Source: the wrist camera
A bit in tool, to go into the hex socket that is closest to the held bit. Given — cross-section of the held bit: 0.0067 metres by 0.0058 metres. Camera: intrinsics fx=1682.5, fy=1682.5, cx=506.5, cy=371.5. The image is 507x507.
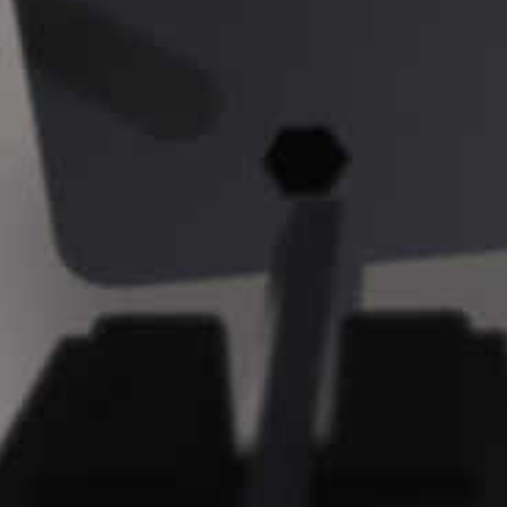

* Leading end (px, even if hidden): [322, 234]
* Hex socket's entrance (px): [304, 161]
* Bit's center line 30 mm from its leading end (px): [293, 443]
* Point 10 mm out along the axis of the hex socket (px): [319, 233]
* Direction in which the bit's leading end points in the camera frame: [-0.04, -0.48, 0.88]
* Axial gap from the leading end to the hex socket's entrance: 8.2 mm
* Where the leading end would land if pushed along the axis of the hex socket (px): [309, 175]
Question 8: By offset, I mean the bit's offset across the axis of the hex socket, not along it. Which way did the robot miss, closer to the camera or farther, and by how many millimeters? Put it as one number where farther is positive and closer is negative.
+1.3 mm
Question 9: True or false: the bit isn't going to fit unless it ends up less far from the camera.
True
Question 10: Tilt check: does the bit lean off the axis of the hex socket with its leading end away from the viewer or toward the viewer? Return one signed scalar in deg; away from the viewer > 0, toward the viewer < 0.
12
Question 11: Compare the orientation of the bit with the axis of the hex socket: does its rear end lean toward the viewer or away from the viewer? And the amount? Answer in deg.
Toward, 12 degrees
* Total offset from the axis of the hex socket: 1.4 mm
